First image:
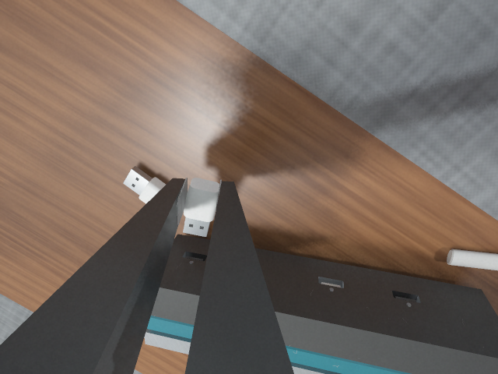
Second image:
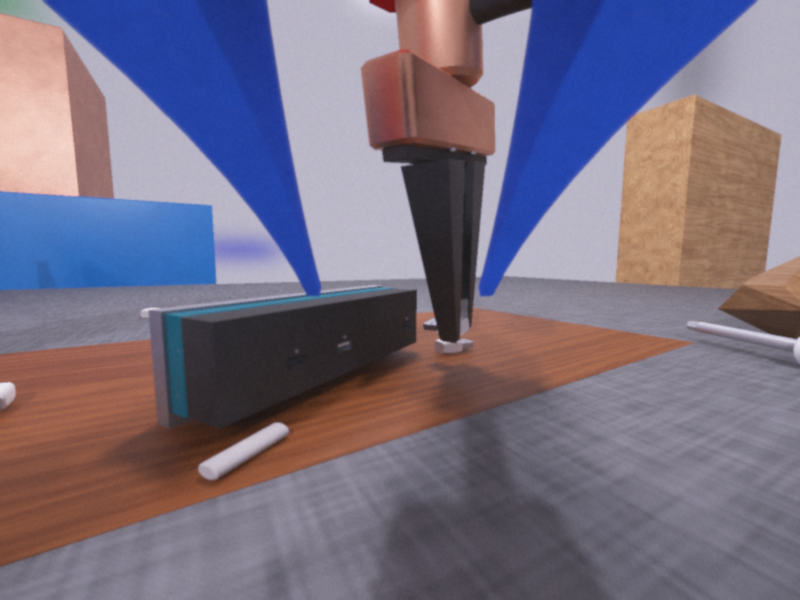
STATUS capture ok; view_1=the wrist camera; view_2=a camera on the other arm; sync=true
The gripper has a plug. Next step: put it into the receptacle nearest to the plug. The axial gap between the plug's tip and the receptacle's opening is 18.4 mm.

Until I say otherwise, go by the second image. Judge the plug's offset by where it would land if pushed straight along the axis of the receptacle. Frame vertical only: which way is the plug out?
Toward the top
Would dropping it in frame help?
Yes
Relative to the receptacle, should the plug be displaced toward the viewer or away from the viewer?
Away from the viewer
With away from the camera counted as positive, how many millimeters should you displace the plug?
2 mm
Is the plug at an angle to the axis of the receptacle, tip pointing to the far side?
yes
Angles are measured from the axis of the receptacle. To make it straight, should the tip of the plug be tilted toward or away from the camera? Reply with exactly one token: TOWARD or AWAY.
TOWARD
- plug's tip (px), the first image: (195, 232)
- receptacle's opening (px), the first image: (194, 256)
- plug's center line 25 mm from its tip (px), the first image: (203, 192)
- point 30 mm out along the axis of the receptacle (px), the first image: (194, 208)
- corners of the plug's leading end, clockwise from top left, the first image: (184, 226), (207, 231), (206, 237), (182, 232)
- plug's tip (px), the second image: (428, 324)
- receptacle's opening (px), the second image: (406, 325)
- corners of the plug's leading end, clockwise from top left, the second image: (422, 323), (432, 318), (433, 324), (423, 330)
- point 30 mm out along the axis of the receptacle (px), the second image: (443, 329)
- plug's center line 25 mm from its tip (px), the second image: (458, 326)
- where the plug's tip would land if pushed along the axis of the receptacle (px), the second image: (405, 321)
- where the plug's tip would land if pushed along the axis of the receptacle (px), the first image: (195, 260)
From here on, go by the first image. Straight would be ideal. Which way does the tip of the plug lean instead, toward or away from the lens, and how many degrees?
Away from the lens, 7°
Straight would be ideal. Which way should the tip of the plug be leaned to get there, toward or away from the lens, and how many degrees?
Toward the lens, 7°
